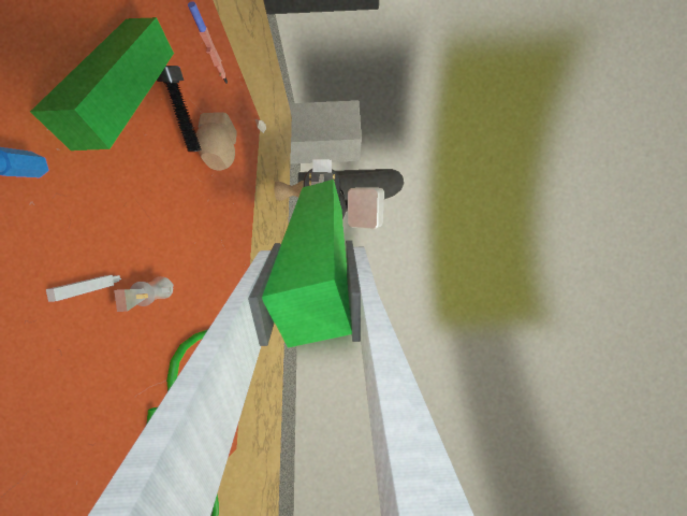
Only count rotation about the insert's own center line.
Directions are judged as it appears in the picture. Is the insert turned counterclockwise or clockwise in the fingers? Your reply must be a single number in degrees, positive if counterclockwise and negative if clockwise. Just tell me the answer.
13
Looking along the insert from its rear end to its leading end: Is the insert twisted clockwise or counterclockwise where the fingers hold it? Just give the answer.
Counterclockwise
